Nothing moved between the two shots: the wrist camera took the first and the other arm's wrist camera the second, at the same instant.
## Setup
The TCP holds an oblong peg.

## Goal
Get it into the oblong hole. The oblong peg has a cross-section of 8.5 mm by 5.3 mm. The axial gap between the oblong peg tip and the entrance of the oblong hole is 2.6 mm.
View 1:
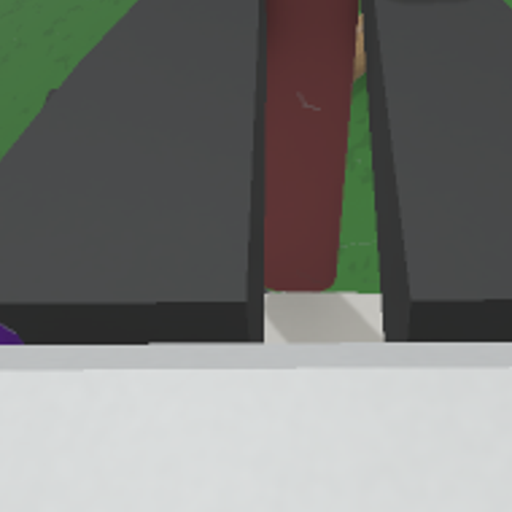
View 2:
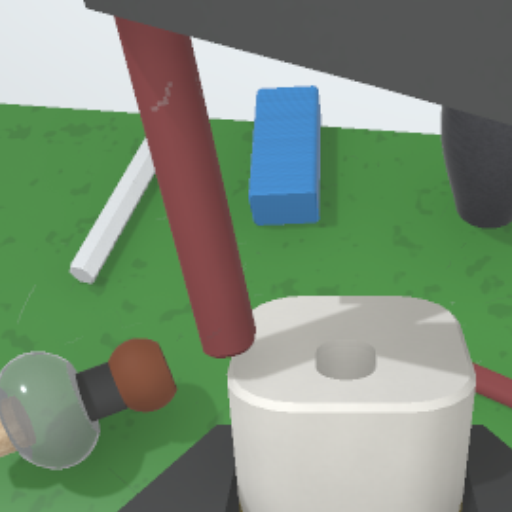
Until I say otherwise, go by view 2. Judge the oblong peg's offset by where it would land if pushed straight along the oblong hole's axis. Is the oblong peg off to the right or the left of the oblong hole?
It's off to the left.

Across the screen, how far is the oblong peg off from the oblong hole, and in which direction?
12.0 mm to the left

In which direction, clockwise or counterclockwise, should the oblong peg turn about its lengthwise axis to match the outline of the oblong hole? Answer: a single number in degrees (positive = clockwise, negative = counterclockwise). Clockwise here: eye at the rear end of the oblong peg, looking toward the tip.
3

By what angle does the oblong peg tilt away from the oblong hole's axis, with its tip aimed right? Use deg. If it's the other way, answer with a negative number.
8

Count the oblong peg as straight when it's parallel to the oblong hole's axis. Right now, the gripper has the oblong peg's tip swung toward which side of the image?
Right

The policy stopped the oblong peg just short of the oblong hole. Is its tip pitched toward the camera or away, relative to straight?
Its tip is pitched toward the camera.

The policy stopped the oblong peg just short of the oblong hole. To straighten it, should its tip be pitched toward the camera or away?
Its tip should be pitched away from the camera.

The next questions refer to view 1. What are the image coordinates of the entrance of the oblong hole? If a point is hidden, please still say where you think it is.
(307, 396)

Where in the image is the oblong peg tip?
(295, 276)

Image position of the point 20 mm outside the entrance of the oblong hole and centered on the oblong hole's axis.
(305, 263)

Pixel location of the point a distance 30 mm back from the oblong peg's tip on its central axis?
(310, 29)

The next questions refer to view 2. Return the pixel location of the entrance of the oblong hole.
(345, 358)

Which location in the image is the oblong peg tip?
(231, 343)

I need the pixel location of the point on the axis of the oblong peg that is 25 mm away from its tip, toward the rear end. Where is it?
(166, 77)

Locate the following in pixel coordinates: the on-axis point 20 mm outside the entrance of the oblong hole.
(346, 164)

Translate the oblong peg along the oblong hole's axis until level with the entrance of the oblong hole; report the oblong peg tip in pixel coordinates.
(233, 365)

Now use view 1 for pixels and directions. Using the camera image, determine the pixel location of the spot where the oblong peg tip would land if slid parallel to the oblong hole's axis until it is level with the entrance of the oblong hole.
(296, 291)
